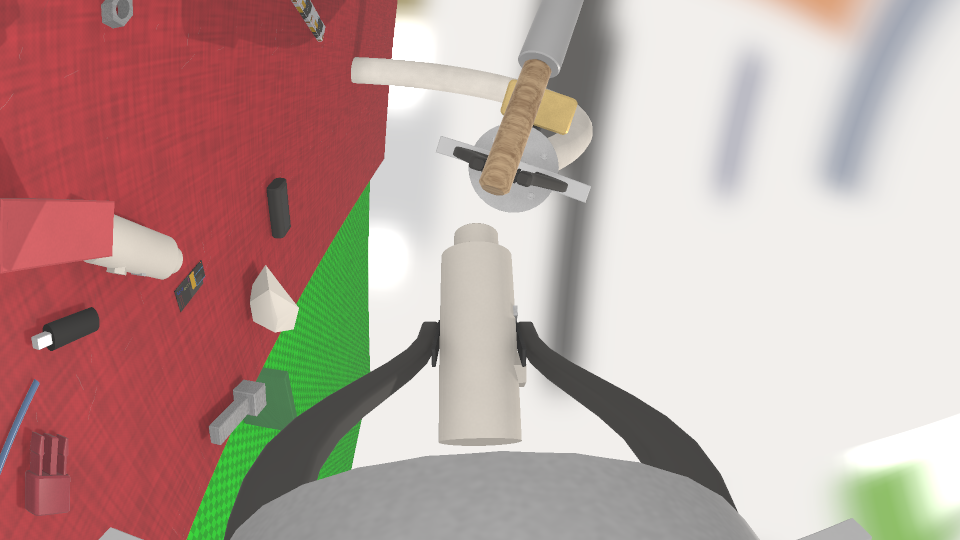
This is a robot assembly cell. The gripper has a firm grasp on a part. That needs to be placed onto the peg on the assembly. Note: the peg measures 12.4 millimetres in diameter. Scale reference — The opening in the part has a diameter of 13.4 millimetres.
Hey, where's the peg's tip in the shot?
(492, 190)
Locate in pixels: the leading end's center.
(476, 235)
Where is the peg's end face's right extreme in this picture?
(503, 194)
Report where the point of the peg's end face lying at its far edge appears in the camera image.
(491, 193)
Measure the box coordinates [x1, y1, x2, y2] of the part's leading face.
[454, 222, 497, 246]
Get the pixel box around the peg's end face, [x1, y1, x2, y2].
[481, 184, 504, 195]
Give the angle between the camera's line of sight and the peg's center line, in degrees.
71°
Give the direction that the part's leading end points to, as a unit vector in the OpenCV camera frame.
[-0.02, -0.88, 0.48]
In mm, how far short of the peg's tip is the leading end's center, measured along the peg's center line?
18 mm
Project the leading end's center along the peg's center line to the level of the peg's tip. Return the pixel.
(491, 192)
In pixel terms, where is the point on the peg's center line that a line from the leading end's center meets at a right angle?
(477, 233)
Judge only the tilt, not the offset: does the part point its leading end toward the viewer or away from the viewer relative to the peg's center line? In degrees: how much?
Away, 23°
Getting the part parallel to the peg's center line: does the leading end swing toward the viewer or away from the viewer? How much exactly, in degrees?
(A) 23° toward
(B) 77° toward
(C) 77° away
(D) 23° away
A
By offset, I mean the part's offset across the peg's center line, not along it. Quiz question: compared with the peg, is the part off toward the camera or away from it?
Away from it
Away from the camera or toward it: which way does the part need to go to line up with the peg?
toward
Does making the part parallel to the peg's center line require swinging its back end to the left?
Yes
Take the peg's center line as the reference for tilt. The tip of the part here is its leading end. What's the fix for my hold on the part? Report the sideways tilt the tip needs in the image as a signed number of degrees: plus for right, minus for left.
17°
